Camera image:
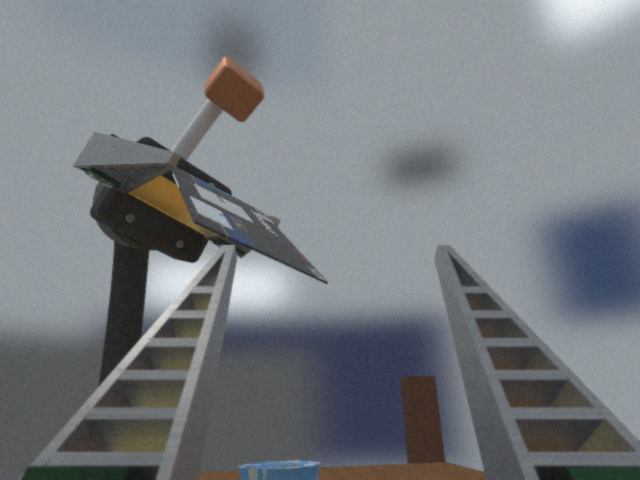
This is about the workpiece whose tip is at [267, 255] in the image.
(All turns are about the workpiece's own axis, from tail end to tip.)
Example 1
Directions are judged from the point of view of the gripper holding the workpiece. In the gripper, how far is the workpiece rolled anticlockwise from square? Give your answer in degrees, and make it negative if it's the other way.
-4.7
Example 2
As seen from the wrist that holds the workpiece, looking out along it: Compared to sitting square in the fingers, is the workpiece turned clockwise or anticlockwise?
Clockwise
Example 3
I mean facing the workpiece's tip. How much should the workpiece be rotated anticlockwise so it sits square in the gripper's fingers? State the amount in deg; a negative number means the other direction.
-4.7
